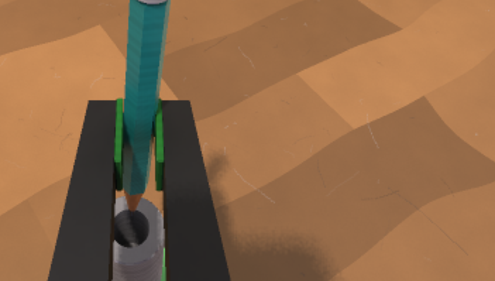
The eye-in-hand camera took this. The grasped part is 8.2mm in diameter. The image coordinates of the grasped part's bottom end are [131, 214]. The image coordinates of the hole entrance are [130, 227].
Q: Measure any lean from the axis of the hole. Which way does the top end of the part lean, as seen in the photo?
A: Right

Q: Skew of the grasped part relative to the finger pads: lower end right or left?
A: Left

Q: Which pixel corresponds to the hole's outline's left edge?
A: [110, 228]

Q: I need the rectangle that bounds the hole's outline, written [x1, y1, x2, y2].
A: [111, 209, 149, 247]

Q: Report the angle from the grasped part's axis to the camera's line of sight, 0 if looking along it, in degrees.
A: 26°

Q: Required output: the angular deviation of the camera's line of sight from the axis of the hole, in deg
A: 25°

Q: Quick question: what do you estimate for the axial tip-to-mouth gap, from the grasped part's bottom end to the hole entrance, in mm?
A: 6 mm

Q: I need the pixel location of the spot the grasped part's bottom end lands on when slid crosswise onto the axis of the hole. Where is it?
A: [130, 218]

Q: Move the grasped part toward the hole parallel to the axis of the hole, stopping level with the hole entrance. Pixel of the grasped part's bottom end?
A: [131, 224]
